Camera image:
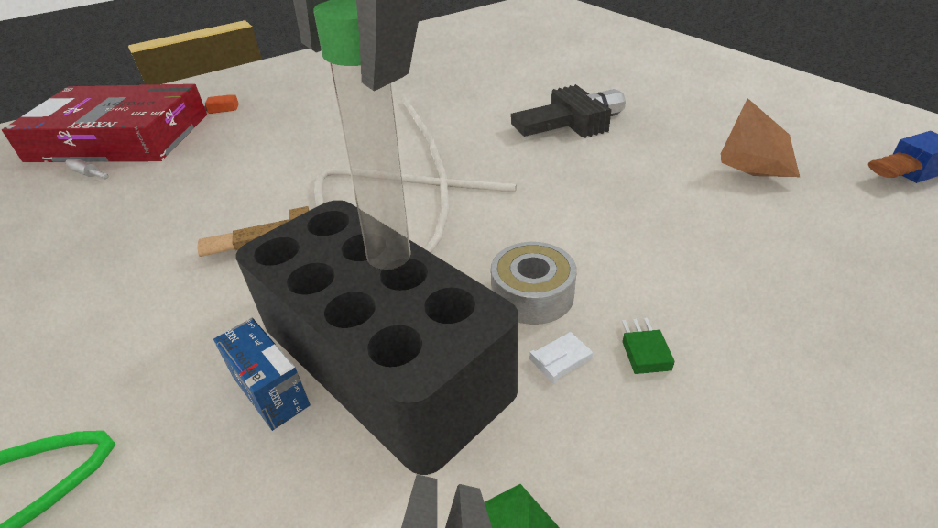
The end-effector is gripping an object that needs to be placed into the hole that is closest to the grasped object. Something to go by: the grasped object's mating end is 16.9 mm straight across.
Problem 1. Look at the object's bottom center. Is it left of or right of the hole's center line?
Left

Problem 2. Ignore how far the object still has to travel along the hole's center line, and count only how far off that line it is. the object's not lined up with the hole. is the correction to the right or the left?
to the right

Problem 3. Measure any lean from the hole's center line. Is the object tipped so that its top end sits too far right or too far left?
right

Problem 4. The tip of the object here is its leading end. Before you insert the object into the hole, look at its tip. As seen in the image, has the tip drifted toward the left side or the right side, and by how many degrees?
The left side, 2 degrees

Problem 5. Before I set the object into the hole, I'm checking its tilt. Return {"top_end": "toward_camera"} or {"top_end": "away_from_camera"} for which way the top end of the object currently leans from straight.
{"top_end": "toward_camera"}

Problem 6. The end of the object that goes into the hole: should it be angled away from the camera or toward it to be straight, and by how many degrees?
Toward the camera, 2°

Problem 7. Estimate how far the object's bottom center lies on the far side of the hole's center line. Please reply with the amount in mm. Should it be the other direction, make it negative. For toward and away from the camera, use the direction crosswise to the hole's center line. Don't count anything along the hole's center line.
-3
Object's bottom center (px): [389, 256]
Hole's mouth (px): [403, 273]
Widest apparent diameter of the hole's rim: 48 px
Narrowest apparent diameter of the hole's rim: 31 px
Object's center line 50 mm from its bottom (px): [371, 140]
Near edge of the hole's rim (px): [406, 289]
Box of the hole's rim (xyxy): [379, 258, 427, 290]
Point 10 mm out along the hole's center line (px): [400, 254]
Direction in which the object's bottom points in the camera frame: [0.02, 0.74, 0.67]
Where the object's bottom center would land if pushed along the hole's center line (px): [393, 281]
